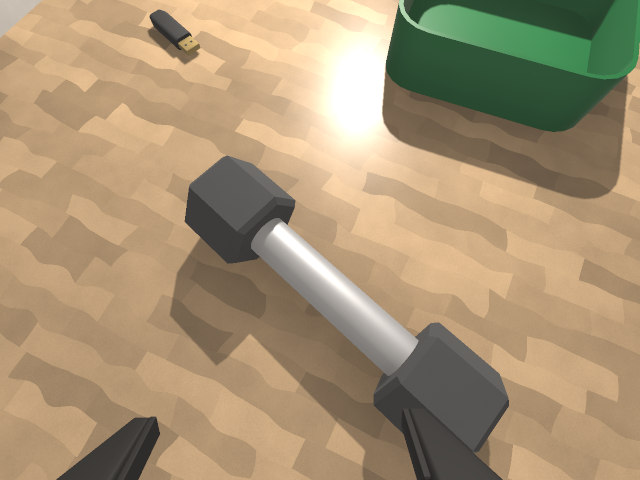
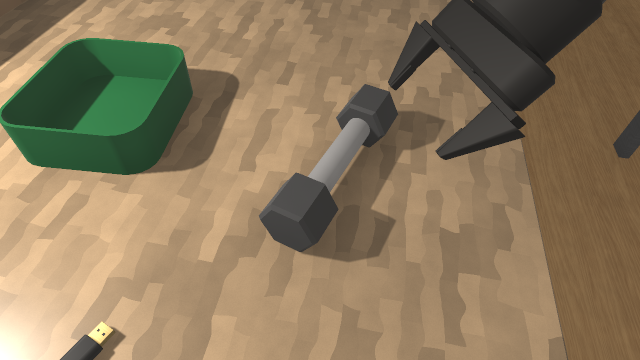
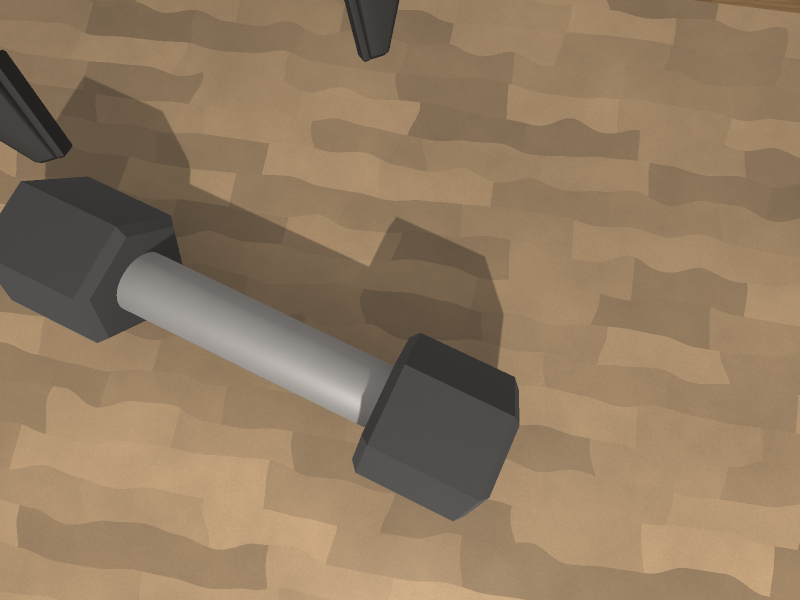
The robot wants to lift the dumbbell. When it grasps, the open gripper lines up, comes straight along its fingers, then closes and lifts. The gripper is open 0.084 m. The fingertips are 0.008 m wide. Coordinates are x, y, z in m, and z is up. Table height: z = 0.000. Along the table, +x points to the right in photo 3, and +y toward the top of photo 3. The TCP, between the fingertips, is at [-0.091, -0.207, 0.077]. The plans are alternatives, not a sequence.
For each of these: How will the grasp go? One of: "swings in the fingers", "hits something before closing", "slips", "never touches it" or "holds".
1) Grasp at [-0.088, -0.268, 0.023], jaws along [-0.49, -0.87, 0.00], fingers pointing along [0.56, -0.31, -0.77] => holds
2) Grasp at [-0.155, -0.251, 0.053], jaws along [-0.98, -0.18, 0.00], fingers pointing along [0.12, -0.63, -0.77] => never touches it
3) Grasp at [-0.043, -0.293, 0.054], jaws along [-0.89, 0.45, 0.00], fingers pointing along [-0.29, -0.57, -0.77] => never touches it
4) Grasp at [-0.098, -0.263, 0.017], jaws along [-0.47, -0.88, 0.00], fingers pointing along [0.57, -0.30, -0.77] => holds
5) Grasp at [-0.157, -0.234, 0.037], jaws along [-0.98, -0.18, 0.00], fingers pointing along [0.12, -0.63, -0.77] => slips
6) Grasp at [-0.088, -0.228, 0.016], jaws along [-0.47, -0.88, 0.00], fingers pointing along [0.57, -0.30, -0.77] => hits something before closing
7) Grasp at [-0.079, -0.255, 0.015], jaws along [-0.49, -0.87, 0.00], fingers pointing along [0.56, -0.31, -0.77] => holds
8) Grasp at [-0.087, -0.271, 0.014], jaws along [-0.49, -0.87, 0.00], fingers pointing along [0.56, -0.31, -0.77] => holds
